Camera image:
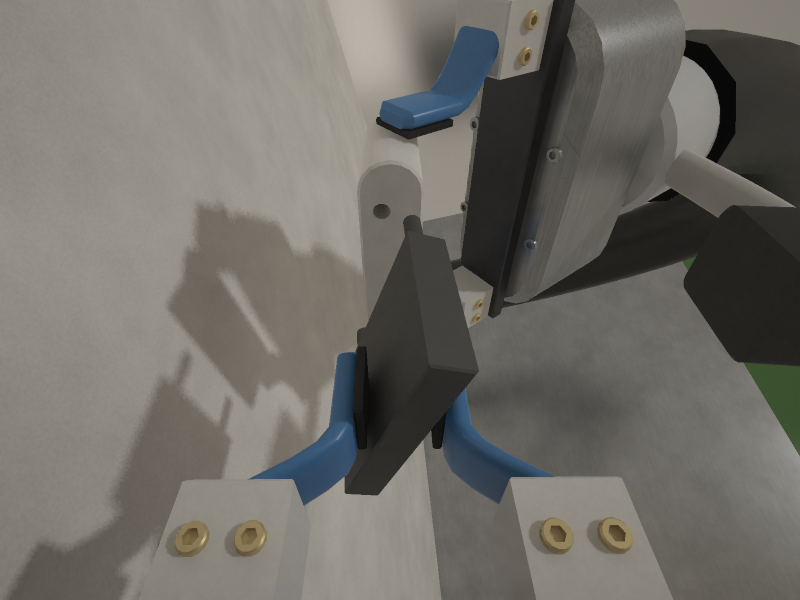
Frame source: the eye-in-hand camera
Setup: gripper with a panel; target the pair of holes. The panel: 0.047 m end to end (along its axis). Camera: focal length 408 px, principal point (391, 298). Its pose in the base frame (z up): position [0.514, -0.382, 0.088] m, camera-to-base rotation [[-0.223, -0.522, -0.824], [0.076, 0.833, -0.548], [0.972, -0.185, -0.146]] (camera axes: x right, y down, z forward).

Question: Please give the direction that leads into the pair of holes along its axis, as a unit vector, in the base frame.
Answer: [-0.26, -0.97, 0.01]

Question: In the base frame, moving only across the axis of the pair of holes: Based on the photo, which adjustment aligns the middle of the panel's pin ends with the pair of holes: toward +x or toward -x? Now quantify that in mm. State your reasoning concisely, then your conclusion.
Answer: Move to the right ≈ -0.4 mm, along [-0.25, 0.08, 0.97]
Move further from the camera ≈ 1.7 mm, along [-0.93, 0.25, -0.26]
x: -0.4 × -0.25 + 1.7 × -0.93 = -1.5 mm
Answer: 1.5 mm -x

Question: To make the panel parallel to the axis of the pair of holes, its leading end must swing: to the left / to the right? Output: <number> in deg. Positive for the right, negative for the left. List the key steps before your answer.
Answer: Leading end at (384, 282)
30 mm back along its center line: (392, 374)
If it were straight, that would be at (383, 370)
The difference has a component of 8.7 px to the right
At about 4.53 px/mm, that's 8.7 / 4.53 = 1.9 mm
Its rear end leans asin(1.9 / 30) = 4° that way, so its leading end points to the left
Answer: +4

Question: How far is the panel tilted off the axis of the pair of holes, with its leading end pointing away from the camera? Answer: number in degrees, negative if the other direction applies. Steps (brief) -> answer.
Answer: Leading end at (384, 282)
30 mm back along its center line: (392, 374)
If it were straight, that would be at (383, 370)
The difference has a component of 4.3 px further from the camera
At about 2.8 px/mm, that's 4.3 / 2.8 = 1.5 mm
Its rear end leans asin(1.5 / 30) = 3° that way, so its leading end points nearer to the camera
Answer: -3

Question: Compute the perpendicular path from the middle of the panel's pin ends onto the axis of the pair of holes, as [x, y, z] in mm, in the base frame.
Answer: [-1.5, 0.4, -0.8]

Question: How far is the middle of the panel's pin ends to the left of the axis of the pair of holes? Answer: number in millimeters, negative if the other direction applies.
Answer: -0.4

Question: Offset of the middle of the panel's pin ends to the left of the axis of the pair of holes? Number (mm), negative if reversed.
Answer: -0.4

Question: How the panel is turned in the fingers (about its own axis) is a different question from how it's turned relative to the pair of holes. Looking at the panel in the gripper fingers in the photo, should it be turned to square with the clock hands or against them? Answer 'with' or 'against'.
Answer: against

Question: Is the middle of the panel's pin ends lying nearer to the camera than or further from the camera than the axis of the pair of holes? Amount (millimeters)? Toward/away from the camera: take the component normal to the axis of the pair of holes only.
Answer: 1.7 mm nearer

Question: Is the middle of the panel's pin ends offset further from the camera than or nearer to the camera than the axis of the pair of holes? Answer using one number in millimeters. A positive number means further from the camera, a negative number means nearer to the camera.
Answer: -1.7

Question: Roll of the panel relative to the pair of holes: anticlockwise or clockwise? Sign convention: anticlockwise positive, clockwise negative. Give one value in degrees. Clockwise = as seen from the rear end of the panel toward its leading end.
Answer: -19

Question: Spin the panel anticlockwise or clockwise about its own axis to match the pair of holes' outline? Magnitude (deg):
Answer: 19 degrees anticlockwise

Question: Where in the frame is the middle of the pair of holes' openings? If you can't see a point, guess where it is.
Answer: (383, 276)

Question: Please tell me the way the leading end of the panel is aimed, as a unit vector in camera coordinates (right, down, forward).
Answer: [-0.07, -0.71, 0.70]

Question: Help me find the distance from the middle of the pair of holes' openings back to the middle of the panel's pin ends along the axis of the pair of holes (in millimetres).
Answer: 4.8

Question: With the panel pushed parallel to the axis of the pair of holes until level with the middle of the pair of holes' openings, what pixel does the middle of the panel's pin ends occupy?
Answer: (384, 271)
